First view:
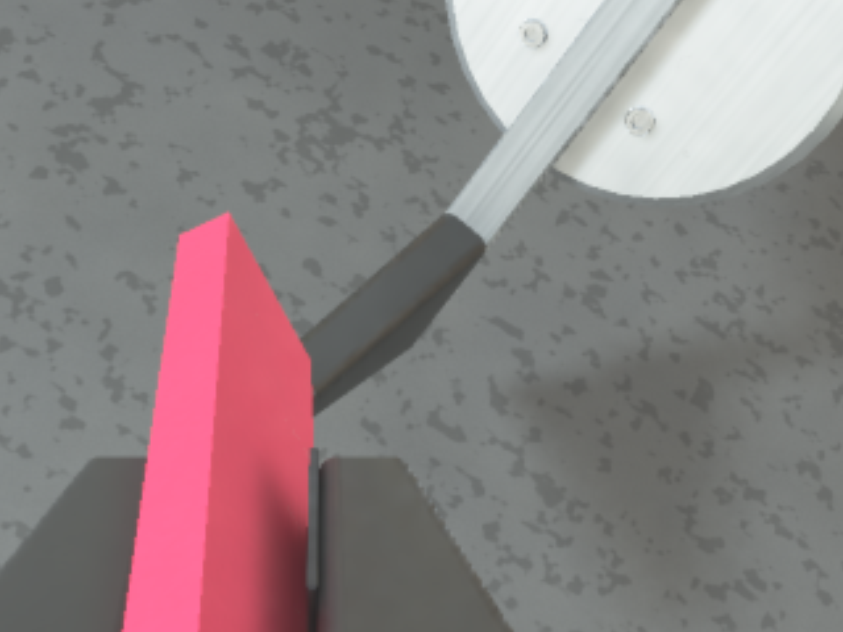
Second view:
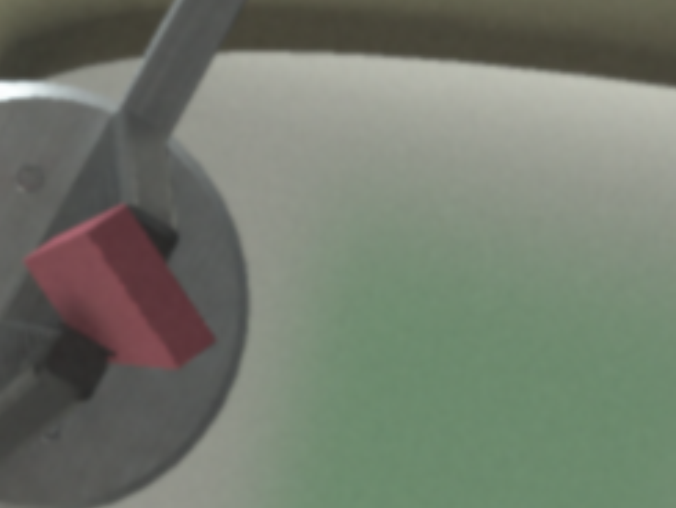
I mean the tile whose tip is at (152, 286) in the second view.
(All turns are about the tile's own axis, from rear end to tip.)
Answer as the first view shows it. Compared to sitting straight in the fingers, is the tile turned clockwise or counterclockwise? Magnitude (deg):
Counterclockwise, 26 degrees

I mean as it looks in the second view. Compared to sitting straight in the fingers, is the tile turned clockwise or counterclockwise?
Clockwise

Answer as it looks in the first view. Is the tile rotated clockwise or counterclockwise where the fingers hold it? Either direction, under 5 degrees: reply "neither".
Counterclockwise
